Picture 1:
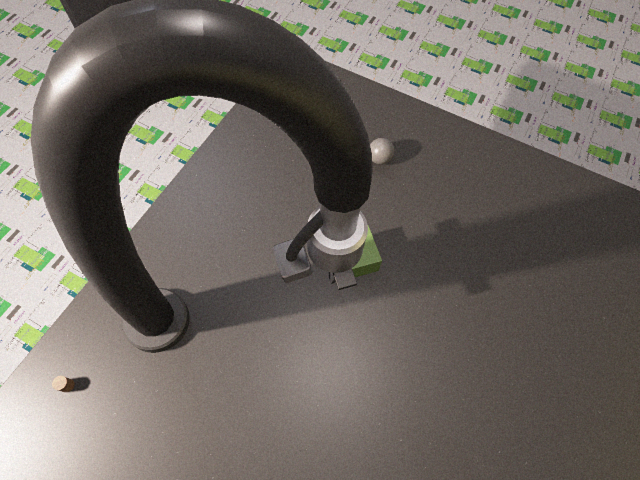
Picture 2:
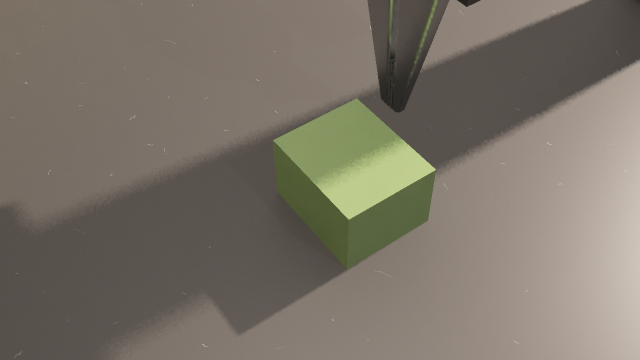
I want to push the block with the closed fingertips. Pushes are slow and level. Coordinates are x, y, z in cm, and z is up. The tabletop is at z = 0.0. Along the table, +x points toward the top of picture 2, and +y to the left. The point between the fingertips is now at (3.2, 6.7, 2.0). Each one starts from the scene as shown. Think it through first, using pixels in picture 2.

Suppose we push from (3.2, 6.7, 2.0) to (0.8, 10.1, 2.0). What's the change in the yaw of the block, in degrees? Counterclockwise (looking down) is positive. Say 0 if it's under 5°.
Center of mass: (352, 181)
Path: (392, 105) to (330, 137)
Looking along the push, its line passes 3.1 cm right of the center of mass.
Pushing on the right turns it counterclockwise.
Answer: 19

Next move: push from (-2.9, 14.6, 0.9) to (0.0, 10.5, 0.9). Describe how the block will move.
Center of mass: (352, 181)
Path: (243, 205) to (324, 162)
Looking along the push, its line passes 2.6 cm left of the center of mass.
Pushing on the left turns it clockwise.
Answer: It slides, and turns clockwise by about 30° (seen from above).

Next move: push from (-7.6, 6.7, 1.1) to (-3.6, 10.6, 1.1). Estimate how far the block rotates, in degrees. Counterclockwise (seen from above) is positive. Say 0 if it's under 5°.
Center of mass: (352, 181)
Path: (407, 277) to (321, 211)
Looking along the push, its line passes 2.0 cm left of the center of mass.
Pushing on the left turns it clockwise.
Answer: -39
